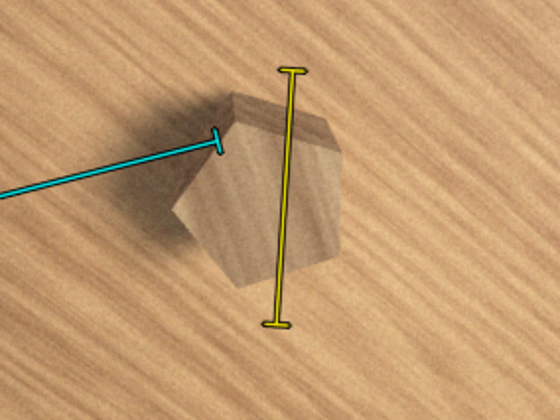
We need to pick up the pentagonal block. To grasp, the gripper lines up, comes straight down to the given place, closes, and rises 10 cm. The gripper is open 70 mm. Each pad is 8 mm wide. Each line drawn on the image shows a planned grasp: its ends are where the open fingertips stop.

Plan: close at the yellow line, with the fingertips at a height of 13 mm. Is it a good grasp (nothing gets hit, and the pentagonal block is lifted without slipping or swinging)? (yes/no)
yes
